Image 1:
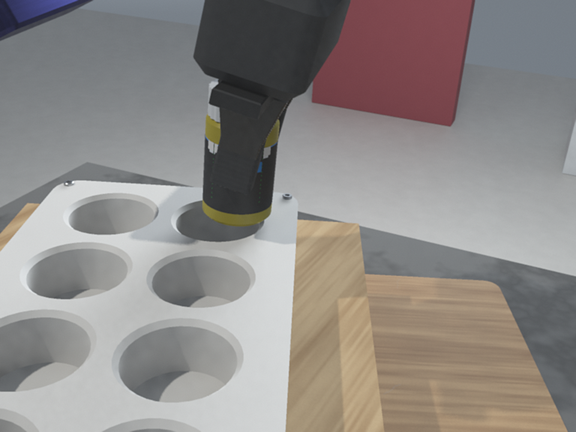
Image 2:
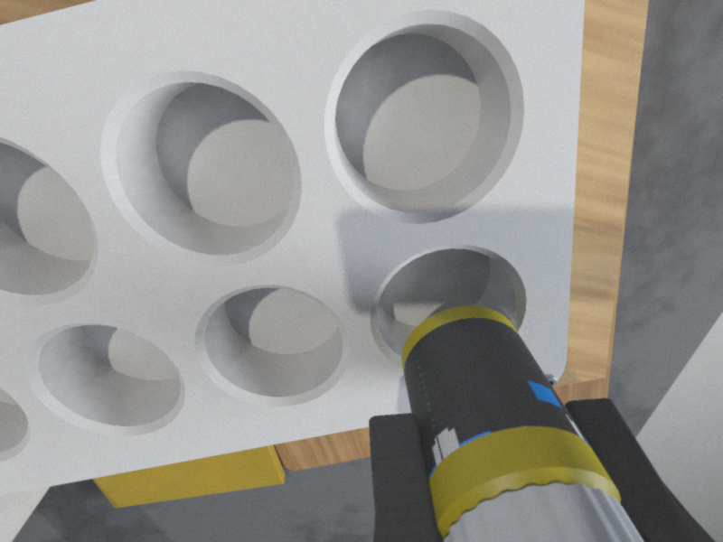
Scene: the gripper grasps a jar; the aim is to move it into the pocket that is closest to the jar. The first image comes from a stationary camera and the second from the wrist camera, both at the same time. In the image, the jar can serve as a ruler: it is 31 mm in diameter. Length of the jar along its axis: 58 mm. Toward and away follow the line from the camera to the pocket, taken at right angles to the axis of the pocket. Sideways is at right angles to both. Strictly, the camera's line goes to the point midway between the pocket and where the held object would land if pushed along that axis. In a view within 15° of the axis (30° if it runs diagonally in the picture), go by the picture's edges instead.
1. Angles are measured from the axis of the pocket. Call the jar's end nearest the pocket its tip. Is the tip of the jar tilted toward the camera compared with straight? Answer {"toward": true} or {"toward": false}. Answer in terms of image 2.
{"toward": true}

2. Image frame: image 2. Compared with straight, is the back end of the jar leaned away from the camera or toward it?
Away from the camera

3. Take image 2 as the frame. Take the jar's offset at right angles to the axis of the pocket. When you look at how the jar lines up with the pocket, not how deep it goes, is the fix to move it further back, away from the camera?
No

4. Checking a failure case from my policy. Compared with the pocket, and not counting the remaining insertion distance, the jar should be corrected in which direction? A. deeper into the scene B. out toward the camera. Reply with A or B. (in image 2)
B

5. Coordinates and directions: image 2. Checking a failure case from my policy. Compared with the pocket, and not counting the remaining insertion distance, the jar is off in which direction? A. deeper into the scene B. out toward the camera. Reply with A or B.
A
